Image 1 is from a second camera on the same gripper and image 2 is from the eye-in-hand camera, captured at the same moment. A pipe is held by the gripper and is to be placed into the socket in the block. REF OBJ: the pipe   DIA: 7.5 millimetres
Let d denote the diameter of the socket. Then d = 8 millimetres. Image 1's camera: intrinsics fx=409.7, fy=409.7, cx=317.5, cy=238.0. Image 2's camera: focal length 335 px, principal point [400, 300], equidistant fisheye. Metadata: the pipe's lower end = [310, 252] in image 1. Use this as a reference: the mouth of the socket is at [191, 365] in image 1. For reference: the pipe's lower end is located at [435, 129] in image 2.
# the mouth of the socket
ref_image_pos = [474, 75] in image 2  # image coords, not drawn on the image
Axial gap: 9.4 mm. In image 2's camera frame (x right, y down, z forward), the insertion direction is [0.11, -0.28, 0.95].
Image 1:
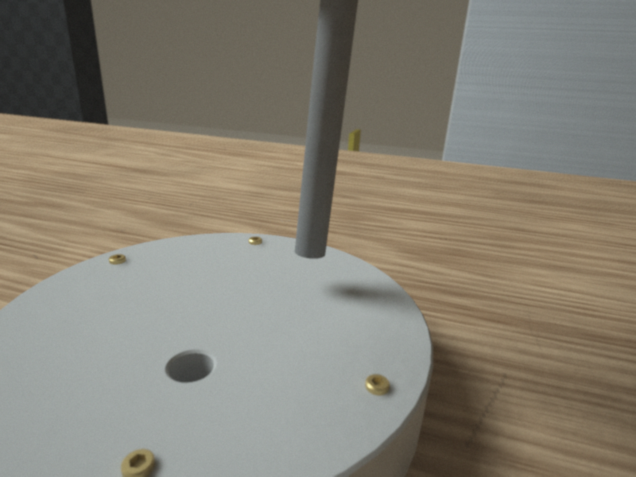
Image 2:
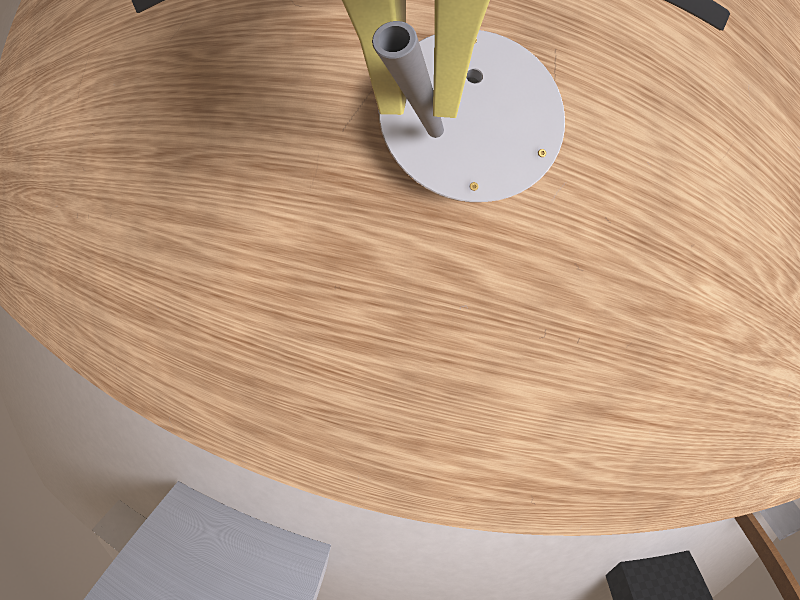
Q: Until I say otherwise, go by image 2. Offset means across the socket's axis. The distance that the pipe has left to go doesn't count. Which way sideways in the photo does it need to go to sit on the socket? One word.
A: right
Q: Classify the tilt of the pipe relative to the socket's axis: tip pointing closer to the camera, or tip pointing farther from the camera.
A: farther
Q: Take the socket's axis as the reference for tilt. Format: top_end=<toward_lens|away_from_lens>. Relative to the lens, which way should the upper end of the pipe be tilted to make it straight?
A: top_end=away_from_lens
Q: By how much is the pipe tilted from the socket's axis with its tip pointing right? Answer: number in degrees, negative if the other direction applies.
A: 3
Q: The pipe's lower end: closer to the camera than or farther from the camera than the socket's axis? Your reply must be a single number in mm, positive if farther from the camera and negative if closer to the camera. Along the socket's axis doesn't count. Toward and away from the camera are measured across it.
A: -34.0
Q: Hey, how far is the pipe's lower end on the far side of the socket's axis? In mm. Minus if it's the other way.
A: -34.0
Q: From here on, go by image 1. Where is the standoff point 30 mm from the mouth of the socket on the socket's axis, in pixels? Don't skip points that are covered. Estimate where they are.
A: [178, 206]
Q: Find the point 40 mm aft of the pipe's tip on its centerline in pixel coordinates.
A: [330, 74]
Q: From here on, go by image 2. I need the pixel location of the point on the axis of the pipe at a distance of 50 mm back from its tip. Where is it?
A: [424, 104]
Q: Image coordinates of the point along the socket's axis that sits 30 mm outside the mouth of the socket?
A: [480, 50]
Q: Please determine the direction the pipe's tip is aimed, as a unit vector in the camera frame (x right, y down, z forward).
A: [0.17, -0.33, 0.93]
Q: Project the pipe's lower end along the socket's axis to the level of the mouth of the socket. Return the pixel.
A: [435, 134]
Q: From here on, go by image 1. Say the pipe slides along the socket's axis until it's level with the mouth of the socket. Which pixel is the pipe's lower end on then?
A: [308, 287]
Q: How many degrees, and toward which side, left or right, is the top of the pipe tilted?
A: 4 degrees, right
